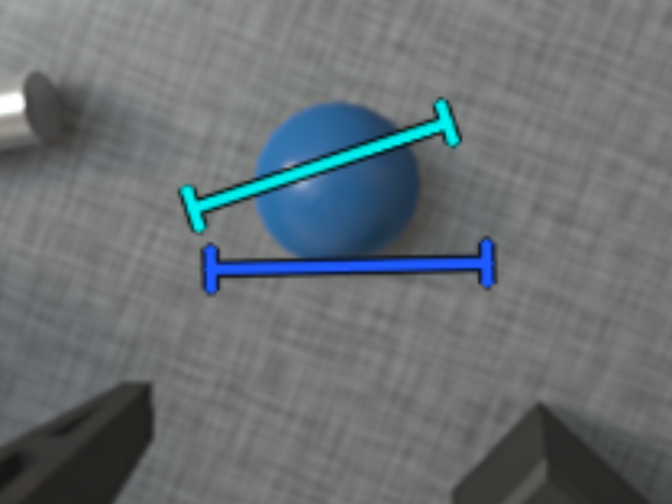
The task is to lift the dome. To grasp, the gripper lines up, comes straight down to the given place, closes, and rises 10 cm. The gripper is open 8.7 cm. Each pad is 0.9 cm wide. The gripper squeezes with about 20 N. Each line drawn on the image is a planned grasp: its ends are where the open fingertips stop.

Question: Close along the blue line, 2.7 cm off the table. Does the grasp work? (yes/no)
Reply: no
